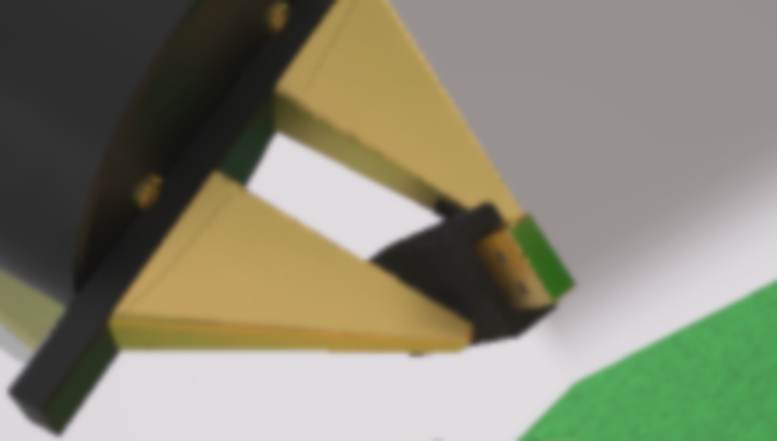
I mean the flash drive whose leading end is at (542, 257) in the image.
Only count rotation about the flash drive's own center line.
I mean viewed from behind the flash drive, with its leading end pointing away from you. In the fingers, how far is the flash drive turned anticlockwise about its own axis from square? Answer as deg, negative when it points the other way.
+19.6
